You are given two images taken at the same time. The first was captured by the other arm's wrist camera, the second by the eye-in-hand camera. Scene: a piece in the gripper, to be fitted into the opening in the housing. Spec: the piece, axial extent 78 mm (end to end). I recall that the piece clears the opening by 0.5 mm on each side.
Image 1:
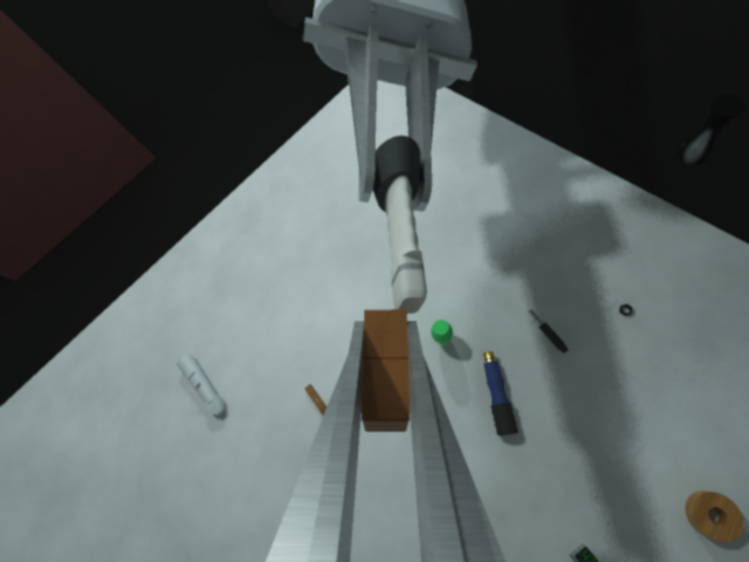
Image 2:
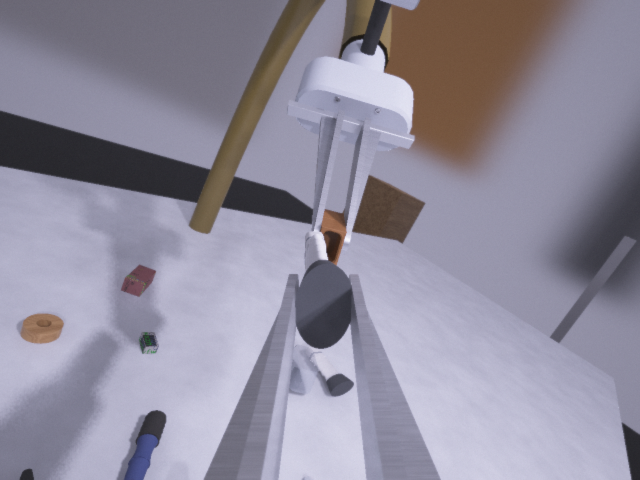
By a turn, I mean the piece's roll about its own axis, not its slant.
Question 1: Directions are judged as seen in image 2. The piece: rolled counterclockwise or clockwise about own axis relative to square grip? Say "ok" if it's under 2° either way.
clockwise
